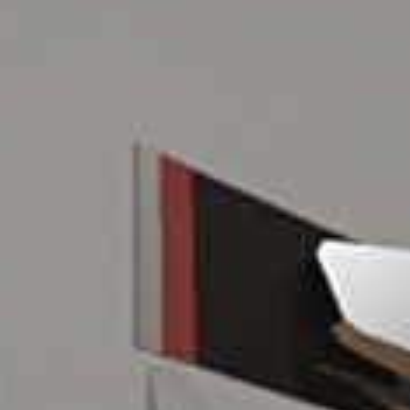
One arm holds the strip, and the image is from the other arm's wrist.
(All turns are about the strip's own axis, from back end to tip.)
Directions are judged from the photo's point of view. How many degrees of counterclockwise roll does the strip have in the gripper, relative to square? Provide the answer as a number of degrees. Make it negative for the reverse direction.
-20

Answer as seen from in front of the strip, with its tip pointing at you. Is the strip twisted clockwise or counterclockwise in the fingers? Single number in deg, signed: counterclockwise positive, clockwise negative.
-20

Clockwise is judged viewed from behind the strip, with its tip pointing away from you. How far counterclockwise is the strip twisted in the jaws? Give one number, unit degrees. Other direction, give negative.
20
